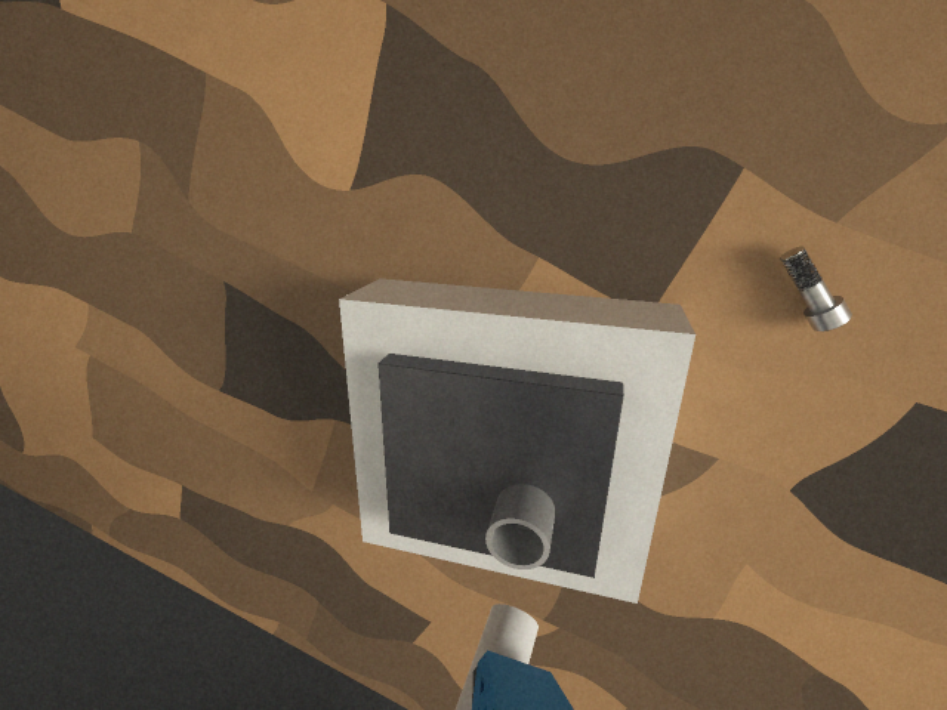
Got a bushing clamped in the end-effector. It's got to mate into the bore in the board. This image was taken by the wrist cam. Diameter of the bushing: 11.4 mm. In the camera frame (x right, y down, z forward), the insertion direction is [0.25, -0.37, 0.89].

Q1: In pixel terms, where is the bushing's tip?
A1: [514, 618]

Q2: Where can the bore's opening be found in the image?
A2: [517, 544]

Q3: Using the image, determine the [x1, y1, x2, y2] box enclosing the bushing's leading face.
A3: [491, 603, 538, 631]

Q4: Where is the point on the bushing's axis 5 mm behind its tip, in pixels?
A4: [507, 640]

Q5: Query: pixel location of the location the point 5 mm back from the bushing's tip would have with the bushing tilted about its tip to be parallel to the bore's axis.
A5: [510, 637]

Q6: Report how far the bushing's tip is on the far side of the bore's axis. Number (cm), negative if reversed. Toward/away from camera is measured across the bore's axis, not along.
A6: 0.34

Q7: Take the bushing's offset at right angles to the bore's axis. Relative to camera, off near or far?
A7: Far

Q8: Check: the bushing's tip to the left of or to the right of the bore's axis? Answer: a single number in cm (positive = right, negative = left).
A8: 0.32

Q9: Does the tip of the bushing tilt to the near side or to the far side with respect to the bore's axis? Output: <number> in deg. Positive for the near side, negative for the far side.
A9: 17

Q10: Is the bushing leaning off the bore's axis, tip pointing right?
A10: yes
